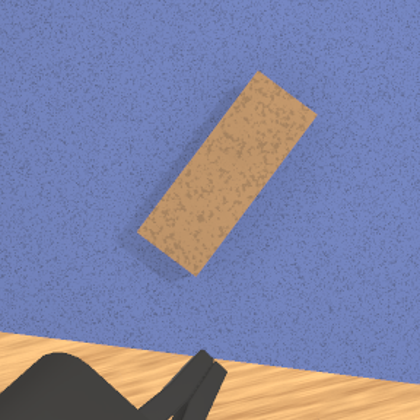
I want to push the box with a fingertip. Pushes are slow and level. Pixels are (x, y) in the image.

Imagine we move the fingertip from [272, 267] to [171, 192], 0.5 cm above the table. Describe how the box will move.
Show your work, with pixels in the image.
In the image, it goes mostly left.
The center of mass is at [228, 173].
The push's line passes below the center of mass.
Pushing left, below the center of mass, turns it clockwise.
Answer: It slides, and turns clockwise by about 45° (seen from above).
